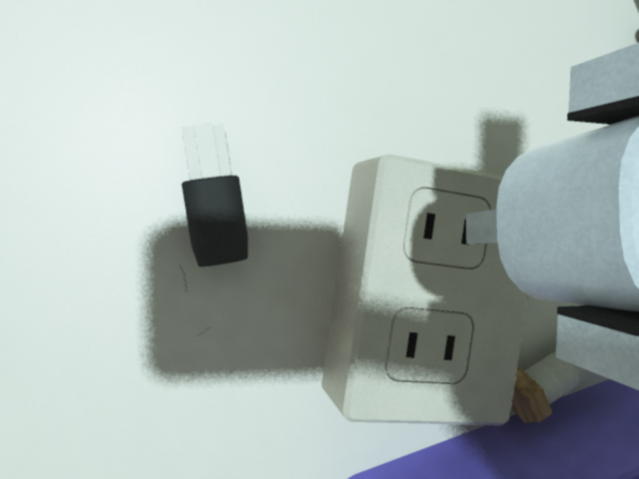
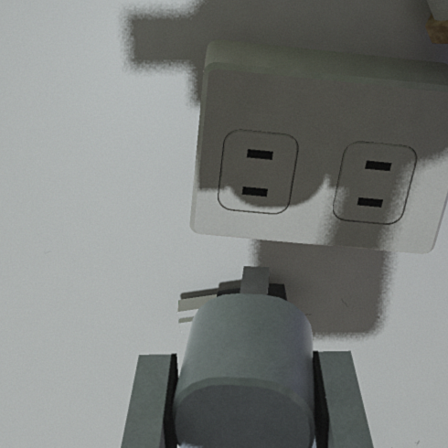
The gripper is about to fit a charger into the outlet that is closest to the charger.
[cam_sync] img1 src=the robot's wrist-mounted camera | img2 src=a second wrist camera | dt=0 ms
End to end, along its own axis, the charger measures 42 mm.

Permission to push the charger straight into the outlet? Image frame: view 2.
No. Tilt the charger's back end 6° to the right, pivoting on its tip. Twist it 7° clockwise, as seen from its back end. Shift the charger 1.9 mm to the right and 11.9 mm toward the viewer. Then slide it straight in.
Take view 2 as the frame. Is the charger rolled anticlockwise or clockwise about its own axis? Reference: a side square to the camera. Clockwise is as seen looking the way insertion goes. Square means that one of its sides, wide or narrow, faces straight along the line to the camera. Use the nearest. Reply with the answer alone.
anticlockwise
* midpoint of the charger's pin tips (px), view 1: [494, 229]
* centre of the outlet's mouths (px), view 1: [448, 229]
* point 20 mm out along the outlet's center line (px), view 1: [490, 232]
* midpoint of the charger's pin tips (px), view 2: [256, 289]
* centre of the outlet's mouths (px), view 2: [257, 173]
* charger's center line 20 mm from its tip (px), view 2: [250, 347]
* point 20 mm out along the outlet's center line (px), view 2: [259, 209]
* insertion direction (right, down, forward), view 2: [0.00, -0.40, 0.92]
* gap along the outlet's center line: 38.2 mm
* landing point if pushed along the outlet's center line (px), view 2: [252, 207]
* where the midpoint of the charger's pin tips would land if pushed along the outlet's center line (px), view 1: [412, 223]
